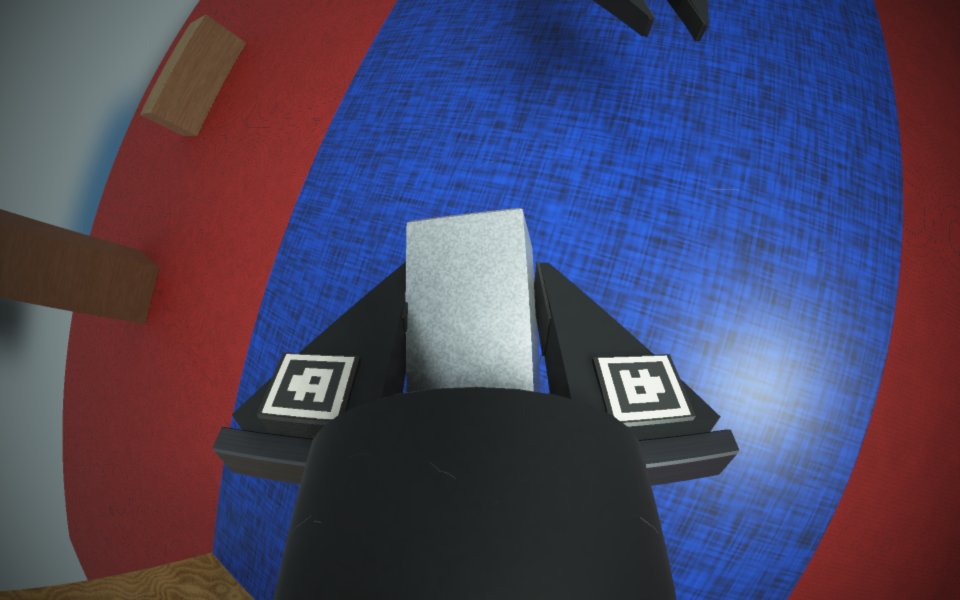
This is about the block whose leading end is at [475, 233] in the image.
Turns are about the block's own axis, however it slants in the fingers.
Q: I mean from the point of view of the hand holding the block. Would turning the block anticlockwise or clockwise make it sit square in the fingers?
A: Clockwise

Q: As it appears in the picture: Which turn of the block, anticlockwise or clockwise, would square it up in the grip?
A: Clockwise

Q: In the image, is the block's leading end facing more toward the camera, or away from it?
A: Away
